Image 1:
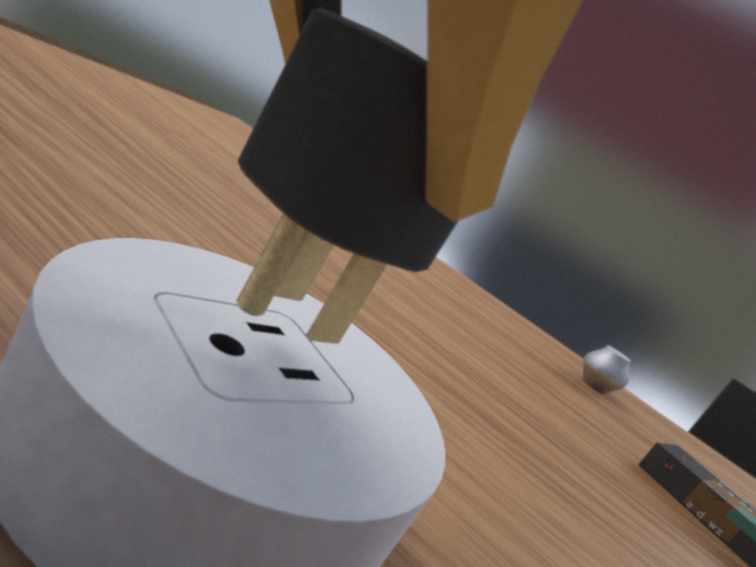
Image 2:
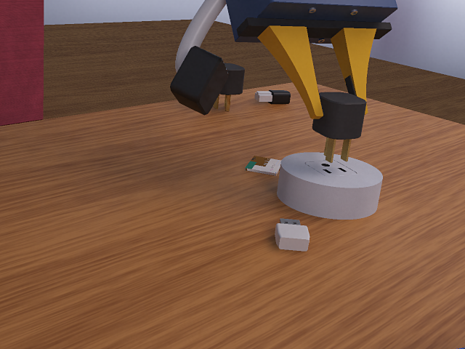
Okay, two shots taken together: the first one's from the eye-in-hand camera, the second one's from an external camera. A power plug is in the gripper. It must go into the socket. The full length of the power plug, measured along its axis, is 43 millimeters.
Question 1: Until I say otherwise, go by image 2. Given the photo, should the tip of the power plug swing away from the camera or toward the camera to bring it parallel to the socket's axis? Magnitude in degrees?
0.0 degrees
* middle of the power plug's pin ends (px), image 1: (279, 314)
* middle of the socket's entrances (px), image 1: (257, 347)
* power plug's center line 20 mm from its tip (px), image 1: (339, 208)
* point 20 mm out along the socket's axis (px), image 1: (315, 245)
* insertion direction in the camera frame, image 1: [-0.51, 0.83, 0.25]
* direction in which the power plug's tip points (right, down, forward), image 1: [-0.51, 0.83, 0.25]
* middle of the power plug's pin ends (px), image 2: (332, 158)
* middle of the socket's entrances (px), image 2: (330, 168)
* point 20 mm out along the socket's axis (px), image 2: (334, 140)
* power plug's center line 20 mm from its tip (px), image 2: (336, 130)
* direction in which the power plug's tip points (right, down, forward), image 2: [-0.10, 0.93, 0.34]
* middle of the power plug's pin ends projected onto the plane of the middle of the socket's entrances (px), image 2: (330, 168)
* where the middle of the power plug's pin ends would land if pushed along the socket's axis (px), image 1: (259, 348)
